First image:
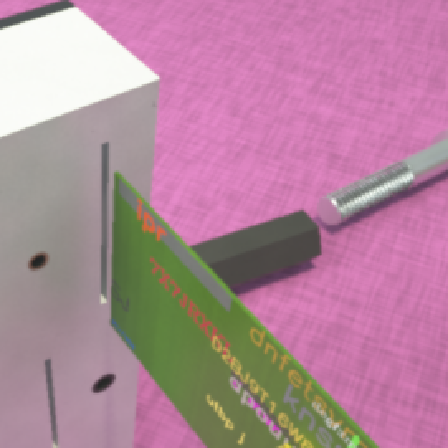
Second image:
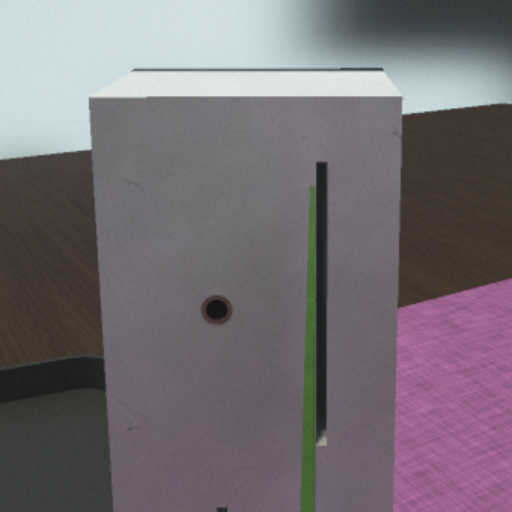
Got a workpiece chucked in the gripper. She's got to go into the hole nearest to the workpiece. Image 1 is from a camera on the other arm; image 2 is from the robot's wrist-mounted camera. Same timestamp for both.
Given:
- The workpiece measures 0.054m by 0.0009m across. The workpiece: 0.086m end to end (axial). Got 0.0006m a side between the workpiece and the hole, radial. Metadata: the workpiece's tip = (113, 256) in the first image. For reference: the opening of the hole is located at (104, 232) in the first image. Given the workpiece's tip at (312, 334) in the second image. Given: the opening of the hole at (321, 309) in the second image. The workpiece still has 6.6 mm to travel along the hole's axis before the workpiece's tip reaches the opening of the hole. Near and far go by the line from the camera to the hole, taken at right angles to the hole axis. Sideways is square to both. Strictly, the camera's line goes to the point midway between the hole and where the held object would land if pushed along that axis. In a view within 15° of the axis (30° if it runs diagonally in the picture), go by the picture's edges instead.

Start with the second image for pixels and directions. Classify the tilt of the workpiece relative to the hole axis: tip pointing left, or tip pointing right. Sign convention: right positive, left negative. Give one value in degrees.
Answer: 0.7
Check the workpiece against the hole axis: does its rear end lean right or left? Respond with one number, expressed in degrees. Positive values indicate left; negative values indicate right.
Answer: 0.7
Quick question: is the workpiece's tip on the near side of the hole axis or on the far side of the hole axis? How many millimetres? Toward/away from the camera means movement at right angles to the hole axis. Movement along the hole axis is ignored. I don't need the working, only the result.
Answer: far side, 1.9 mm
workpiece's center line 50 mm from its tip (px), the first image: (238, 403)
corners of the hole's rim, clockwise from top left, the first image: (101, 145), (109, 142), (107, 300), (101, 303)
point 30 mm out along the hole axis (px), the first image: (174, 310)
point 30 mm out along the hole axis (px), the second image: (325, 392)
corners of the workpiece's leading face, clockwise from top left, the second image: (309, 193), (315, 193), (315, 465), (310, 465)
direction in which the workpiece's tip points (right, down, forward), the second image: [0.00, -0.22, 0.97]
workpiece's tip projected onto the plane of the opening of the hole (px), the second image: (312, 319)
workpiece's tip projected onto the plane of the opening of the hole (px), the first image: (99, 240)
